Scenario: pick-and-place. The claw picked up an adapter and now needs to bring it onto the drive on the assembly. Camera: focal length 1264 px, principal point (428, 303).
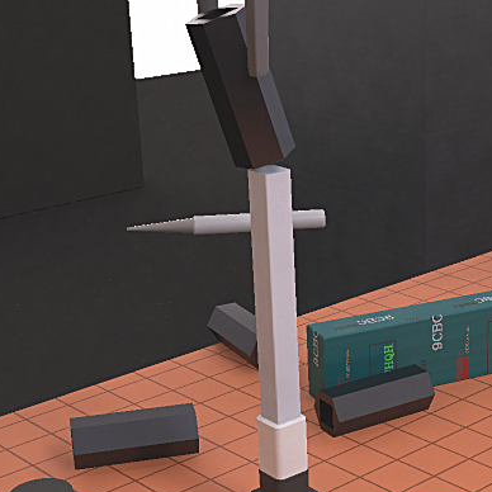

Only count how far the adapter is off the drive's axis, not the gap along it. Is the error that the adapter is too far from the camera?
Yes
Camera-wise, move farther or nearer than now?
Nearer
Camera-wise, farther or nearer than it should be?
Farther
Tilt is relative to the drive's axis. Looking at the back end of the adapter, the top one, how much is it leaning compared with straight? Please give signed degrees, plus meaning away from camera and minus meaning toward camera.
-4.1°
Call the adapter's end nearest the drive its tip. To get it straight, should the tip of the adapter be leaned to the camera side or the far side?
Lean it 4.1° to the camera side.
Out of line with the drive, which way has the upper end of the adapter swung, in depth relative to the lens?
Toward the lens
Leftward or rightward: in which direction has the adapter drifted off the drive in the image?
Leftward
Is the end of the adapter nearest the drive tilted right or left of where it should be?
right
